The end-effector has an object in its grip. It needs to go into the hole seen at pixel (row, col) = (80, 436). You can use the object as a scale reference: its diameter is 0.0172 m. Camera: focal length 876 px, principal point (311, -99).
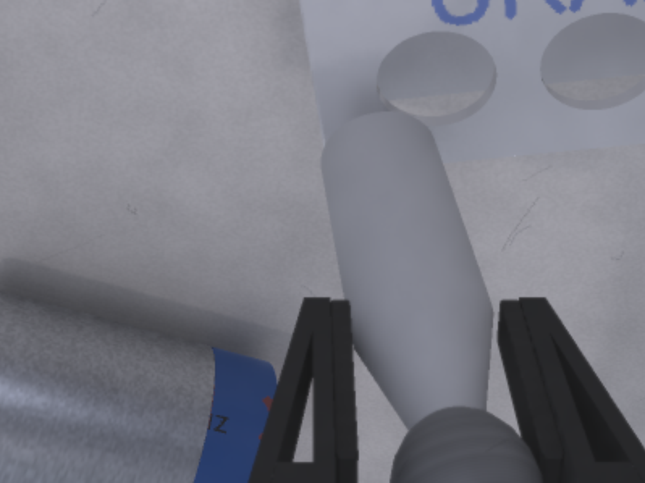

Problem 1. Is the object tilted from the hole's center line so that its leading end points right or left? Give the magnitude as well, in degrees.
left, 7 degrees
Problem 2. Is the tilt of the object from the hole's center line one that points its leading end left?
yes
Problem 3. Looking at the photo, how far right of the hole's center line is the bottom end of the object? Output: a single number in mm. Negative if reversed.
-10.1
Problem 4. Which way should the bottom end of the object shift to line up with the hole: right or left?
right
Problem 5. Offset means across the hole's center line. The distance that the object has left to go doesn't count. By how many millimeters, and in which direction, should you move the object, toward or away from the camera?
8.0 mm toward the camera
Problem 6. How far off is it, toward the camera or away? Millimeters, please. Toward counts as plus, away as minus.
-8.0 mm
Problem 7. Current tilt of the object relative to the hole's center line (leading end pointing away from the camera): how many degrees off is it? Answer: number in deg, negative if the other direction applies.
-1
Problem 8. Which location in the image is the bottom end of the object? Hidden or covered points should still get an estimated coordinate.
(378, 154)
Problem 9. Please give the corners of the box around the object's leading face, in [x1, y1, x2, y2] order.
[323, 112, 431, 194]
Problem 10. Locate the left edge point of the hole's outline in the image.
(376, 87)
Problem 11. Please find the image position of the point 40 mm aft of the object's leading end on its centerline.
(447, 421)
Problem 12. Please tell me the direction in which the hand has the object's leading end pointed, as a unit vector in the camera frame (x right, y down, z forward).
[-0.12, -0.46, 0.88]
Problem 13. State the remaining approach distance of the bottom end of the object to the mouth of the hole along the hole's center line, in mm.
5.4 mm
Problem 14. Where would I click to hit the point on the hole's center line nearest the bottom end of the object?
(441, 104)
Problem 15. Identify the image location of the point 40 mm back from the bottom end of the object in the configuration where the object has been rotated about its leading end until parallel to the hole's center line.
(403, 423)
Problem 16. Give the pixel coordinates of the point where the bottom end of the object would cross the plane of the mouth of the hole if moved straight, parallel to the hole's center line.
(375, 129)
